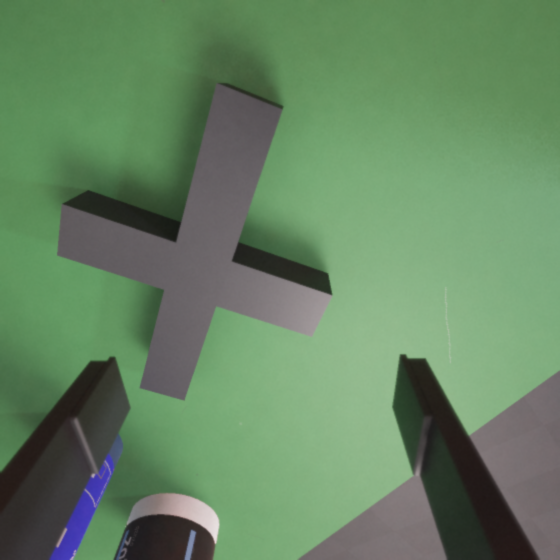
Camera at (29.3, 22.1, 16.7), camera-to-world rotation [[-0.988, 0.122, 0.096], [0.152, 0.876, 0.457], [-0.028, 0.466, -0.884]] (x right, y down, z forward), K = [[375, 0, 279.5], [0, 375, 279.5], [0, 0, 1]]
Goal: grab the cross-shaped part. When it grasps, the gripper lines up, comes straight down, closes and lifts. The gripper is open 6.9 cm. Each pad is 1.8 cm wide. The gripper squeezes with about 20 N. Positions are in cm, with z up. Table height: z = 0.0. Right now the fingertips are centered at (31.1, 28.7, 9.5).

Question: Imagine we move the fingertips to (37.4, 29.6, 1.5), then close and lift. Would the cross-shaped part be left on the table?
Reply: Yes.

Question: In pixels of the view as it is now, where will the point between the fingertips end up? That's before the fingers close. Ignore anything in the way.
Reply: (143, 289)

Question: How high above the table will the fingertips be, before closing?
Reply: 1.5 cm
